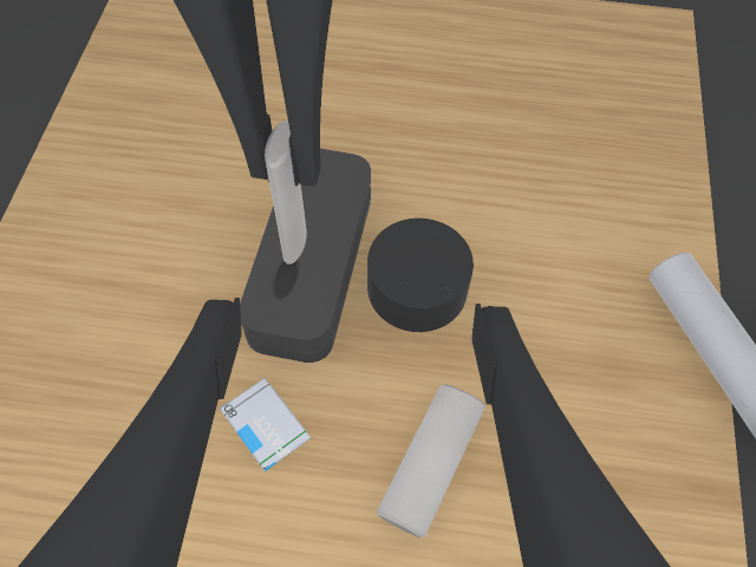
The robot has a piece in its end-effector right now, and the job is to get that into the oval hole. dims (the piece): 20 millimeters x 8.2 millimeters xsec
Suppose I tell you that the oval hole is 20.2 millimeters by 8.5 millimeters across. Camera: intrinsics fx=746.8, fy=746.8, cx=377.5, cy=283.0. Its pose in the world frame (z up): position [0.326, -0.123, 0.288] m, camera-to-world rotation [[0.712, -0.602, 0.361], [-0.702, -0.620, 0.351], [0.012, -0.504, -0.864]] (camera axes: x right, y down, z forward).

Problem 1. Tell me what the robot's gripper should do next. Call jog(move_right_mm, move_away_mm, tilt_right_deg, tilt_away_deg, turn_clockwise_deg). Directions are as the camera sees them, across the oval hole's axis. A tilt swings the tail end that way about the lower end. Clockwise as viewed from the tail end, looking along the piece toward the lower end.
jog(-5.7, 1.9, 0, 0, 2)

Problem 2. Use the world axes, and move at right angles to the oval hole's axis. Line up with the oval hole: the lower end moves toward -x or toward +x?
-x

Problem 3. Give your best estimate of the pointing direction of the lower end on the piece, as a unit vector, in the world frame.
[0.00, 0.00, -1.00]

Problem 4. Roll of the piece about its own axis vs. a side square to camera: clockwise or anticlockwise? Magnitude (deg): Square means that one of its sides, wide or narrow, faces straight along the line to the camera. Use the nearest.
clockwise, 20°

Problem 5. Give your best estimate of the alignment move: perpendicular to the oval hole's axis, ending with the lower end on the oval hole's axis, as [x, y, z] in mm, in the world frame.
[-3.7, 4.7, 0.0]

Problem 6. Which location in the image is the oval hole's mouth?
[285, 276]

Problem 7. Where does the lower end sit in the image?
[294, 244]

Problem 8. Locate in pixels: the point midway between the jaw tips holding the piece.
[286, 173]

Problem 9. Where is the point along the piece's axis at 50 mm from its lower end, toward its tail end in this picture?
[282, 159]

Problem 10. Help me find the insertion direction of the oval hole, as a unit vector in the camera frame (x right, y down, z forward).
[-0.01, 0.50, 0.86]

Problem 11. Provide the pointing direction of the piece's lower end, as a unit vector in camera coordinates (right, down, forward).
[-0.01, 0.50, 0.86]

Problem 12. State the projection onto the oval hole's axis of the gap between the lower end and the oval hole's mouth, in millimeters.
25.6 mm

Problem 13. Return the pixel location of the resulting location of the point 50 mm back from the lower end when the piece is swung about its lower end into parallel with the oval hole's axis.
[282, 159]

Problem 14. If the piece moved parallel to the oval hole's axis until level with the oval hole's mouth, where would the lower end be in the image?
[300, 278]
